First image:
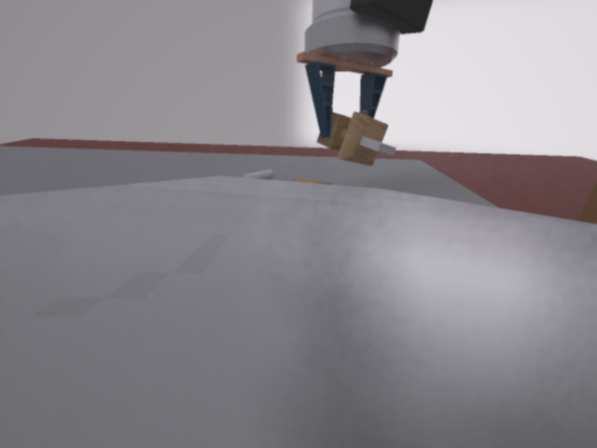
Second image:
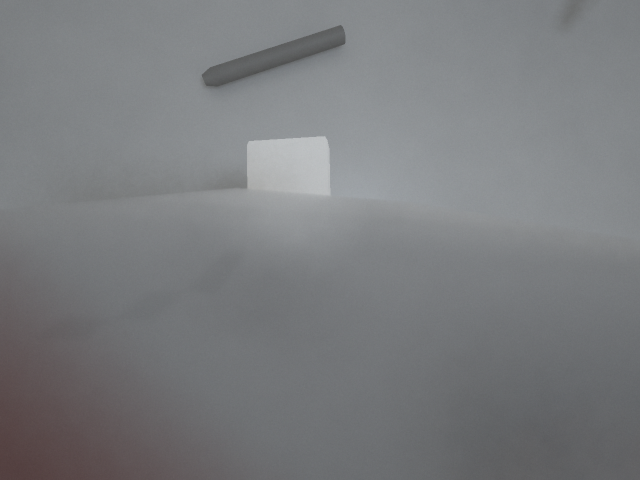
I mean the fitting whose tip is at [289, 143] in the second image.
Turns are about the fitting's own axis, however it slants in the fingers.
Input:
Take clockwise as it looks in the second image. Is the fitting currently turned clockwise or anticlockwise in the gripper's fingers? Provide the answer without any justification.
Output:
Anticlockwise
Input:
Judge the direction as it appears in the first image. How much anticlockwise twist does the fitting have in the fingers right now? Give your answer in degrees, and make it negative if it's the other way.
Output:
-11
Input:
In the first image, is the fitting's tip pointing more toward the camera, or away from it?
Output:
Toward
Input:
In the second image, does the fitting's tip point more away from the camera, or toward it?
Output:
Away
